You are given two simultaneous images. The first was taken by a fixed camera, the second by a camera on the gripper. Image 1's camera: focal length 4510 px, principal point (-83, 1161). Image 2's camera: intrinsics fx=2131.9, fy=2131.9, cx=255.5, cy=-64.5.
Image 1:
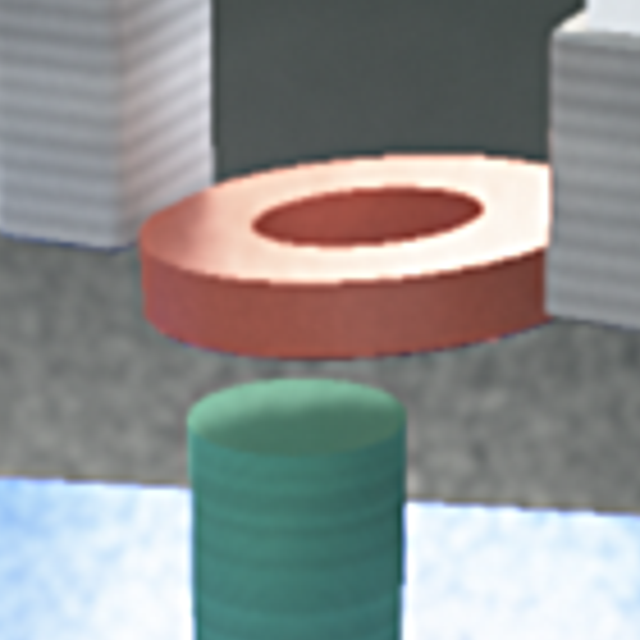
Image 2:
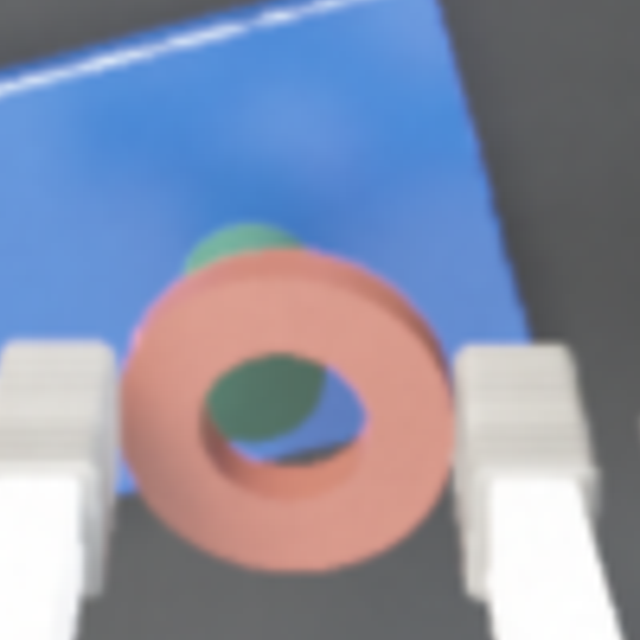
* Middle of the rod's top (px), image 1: (297, 416)
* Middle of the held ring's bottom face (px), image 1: (372, 295)
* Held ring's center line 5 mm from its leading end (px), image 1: (367, 217)
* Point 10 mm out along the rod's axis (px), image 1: (296, 266)
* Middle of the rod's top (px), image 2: (248, 379)
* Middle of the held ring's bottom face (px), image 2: (288, 395)
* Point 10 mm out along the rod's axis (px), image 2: (246, 443)
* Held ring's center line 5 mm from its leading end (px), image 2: (283, 427)
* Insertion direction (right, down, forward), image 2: [0.02, -0.37, 0.93]
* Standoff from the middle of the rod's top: 7.6 mm
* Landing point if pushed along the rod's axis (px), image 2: (288, 348)
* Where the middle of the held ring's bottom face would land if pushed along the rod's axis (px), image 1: (371, 408)

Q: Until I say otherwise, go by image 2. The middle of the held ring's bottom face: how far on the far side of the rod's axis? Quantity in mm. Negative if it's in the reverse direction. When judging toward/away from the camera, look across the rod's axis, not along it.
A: -3.4

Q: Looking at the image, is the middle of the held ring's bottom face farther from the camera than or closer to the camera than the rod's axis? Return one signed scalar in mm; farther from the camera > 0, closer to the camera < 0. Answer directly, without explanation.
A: -3.4

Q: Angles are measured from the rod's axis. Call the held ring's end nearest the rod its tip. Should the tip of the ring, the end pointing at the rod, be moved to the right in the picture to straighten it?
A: No

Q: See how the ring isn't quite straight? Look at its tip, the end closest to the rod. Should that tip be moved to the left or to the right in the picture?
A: Left

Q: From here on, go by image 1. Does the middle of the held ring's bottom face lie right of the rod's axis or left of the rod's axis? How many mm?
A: 4.8 mm right

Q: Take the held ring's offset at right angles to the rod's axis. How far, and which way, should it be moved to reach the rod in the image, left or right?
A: 4.8 mm left
